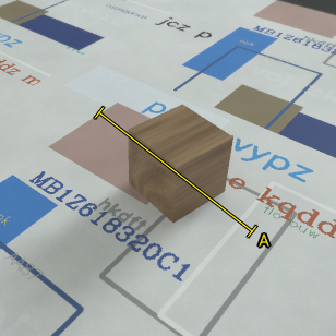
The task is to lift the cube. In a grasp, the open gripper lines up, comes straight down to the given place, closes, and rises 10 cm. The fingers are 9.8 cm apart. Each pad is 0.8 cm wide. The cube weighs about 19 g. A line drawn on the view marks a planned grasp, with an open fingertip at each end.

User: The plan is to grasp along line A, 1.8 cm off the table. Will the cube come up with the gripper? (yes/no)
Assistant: yes
